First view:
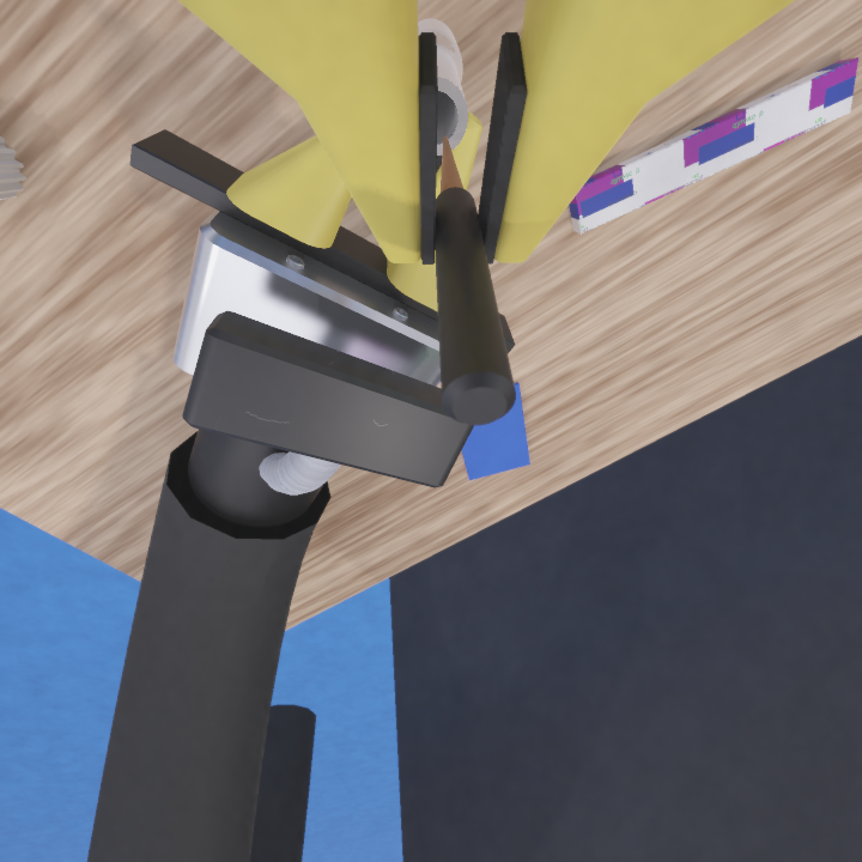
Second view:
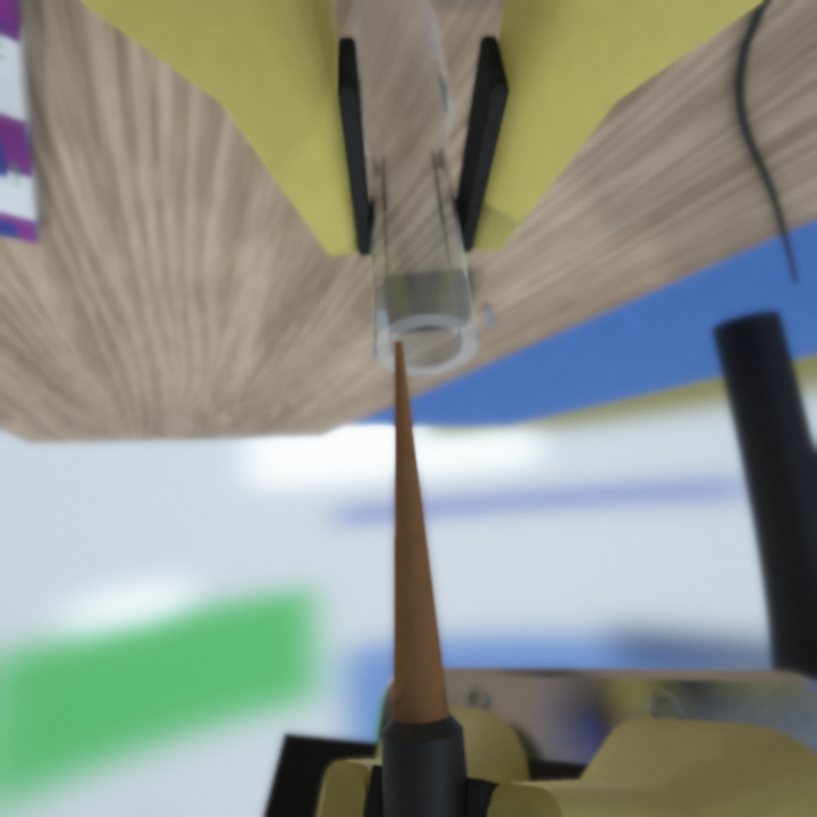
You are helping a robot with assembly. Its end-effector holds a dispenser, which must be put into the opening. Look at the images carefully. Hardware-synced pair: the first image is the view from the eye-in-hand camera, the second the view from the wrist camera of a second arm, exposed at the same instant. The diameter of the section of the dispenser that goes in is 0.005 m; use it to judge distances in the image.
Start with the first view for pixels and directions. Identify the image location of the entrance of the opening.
(435, 118)
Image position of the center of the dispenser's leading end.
(445, 138)
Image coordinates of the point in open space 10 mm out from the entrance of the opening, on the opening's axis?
(436, 131)
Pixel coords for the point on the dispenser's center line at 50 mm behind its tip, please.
(457, 233)
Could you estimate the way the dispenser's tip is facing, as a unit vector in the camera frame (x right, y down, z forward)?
[-0.02, -0.75, 0.66]
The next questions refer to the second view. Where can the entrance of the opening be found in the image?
(426, 348)
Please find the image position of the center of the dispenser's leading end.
(398, 343)
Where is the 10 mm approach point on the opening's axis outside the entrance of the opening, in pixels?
(432, 413)
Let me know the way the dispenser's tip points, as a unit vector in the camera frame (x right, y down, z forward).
[-0.06, -0.90, 0.44]
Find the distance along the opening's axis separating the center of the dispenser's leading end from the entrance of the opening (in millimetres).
0.5 mm
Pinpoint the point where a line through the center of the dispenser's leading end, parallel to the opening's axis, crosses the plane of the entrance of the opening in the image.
(398, 340)
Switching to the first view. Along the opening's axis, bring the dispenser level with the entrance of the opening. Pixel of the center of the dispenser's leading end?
(445, 138)
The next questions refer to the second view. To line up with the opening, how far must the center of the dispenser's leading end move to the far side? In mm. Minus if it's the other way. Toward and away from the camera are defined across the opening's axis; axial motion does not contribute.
2.3
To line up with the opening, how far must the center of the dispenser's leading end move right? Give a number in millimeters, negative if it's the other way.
3.6
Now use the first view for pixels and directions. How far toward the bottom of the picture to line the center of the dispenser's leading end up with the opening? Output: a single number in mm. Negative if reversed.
-3.7
